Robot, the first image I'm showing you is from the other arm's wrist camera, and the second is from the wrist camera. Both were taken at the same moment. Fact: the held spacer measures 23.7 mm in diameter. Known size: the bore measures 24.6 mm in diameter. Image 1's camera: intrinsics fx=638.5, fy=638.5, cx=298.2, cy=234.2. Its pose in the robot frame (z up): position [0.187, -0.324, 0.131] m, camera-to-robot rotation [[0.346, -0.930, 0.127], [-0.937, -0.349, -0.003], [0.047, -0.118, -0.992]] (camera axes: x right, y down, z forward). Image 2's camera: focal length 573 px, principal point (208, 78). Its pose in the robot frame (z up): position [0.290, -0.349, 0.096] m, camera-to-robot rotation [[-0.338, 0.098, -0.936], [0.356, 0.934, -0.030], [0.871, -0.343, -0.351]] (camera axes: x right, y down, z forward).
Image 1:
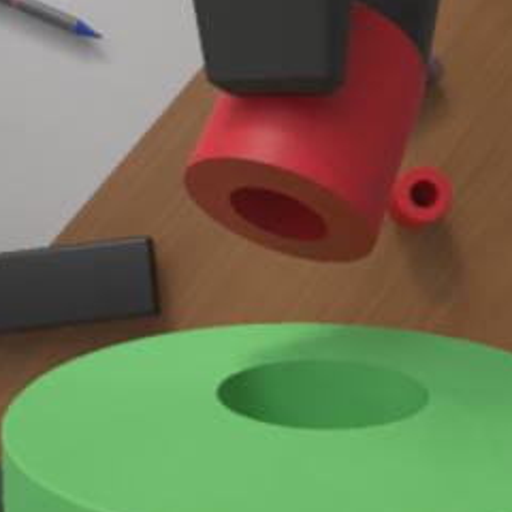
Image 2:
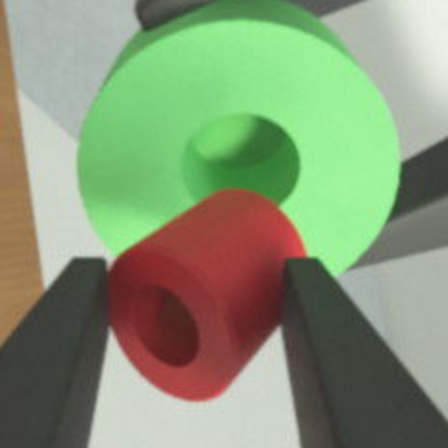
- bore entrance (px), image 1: (322, 389)
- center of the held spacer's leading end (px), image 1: (278, 215)
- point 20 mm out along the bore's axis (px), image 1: (324, 218)
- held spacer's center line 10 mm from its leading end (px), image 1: (305, 146)
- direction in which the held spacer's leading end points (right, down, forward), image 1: [-0.32, 0.87, -0.38]
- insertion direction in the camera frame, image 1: [-0.01, 1.00, 0.08]
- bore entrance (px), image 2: (240, 168)
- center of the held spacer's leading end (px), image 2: (246, 253)
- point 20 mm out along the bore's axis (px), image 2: (245, 225)
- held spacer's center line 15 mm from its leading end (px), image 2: (198, 295)
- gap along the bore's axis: 20.1 mm
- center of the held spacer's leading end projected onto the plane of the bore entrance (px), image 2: (241, 192)
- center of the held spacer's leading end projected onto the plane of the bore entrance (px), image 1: (277, 383)
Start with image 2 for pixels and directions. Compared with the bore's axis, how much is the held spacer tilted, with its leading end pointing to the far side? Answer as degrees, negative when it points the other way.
10
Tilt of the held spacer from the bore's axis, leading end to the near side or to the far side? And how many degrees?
far side, 10°
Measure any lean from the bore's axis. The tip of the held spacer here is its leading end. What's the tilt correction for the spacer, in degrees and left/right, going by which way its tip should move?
32° left
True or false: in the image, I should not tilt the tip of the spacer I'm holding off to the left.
False
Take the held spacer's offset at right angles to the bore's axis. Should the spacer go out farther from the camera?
No
